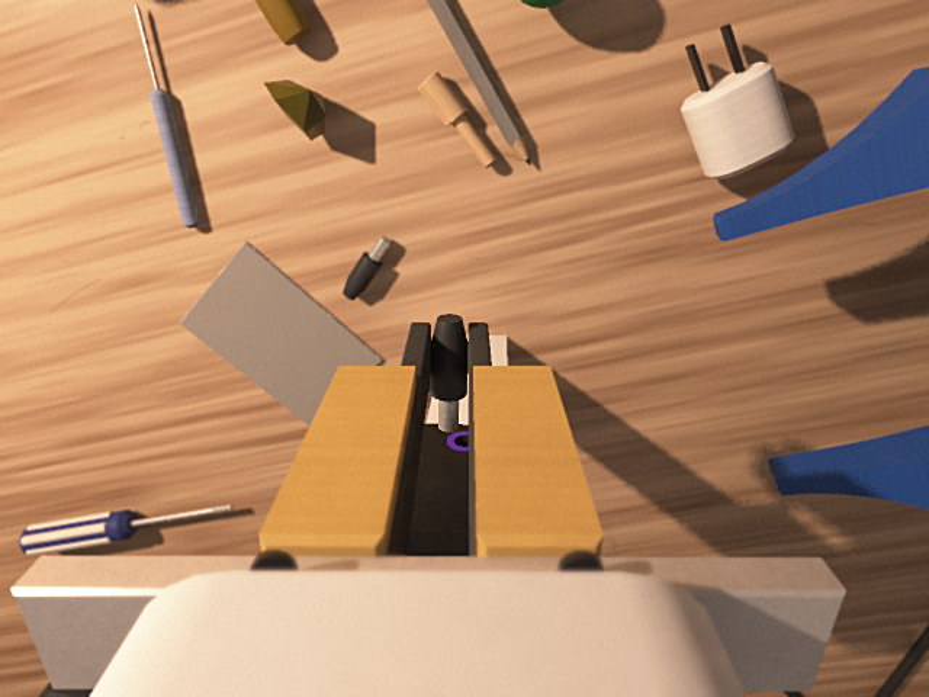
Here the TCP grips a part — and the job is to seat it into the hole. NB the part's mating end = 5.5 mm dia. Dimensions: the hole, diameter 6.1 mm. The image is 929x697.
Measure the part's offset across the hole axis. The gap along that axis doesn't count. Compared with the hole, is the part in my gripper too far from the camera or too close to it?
It's too close to the camera.

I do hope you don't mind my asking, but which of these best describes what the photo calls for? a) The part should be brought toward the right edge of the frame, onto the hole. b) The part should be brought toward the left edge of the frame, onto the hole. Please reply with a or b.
a

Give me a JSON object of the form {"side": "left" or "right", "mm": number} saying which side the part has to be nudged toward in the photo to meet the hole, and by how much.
{"side": "right", "mm": 4.5}
